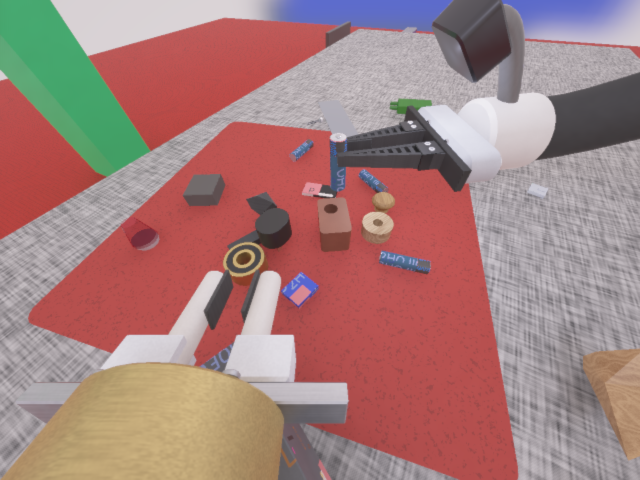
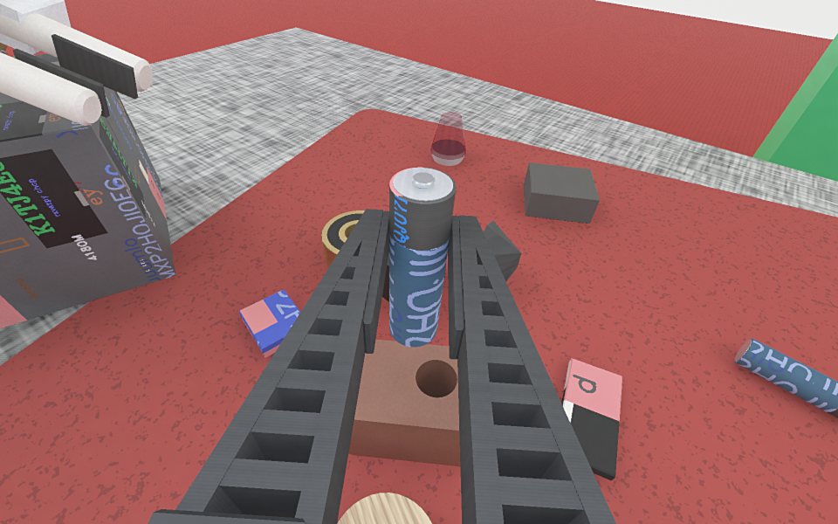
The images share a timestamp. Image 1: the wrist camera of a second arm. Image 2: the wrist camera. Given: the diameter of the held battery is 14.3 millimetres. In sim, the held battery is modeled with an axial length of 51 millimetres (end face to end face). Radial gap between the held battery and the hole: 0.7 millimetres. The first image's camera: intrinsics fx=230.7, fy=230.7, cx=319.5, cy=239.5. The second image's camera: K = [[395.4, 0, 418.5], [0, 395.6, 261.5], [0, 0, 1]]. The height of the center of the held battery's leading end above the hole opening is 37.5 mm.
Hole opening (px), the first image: x=330, y=208
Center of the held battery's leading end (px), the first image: x=337, y=187
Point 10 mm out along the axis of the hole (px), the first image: x=330, y=202
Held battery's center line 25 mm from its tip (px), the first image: x=338, y=164
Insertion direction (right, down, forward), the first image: [0.03, 0.62, 0.79]
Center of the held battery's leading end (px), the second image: x=413, y=327
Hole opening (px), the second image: x=436, y=378
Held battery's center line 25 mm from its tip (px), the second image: x=417, y=267
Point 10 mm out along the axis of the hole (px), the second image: x=438, y=363
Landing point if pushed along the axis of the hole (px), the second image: x=410, y=389
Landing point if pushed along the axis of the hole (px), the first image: x=336, y=214
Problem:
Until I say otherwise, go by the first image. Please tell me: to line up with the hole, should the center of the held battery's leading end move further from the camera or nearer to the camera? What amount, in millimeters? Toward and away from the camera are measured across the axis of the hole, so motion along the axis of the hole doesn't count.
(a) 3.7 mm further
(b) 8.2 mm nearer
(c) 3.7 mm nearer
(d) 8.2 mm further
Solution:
d
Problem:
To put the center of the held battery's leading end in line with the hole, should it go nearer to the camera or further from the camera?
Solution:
Further
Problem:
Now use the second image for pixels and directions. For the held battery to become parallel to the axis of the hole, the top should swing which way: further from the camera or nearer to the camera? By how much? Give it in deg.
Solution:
Nearer, 1°
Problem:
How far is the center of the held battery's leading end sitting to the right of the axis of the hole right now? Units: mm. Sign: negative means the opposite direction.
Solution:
-9.0
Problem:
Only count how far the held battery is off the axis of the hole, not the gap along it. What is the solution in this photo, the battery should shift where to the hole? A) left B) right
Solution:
B
